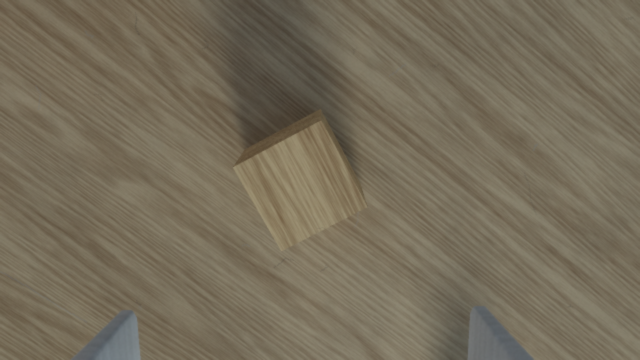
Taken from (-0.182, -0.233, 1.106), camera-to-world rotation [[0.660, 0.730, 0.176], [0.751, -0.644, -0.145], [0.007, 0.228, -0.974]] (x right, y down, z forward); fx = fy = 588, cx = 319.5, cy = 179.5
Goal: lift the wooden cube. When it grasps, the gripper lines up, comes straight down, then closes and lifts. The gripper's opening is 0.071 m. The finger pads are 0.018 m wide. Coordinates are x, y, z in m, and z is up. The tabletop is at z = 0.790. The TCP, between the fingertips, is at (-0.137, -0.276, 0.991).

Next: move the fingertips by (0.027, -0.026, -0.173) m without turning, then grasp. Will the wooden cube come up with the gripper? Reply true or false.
false

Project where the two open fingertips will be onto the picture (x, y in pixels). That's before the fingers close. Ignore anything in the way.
(239, 243) and (376, 241)

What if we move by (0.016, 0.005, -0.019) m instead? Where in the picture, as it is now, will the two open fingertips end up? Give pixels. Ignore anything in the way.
(220, 339) and (502, 335)

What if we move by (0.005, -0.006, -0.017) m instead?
(154, 340) and (443, 337)
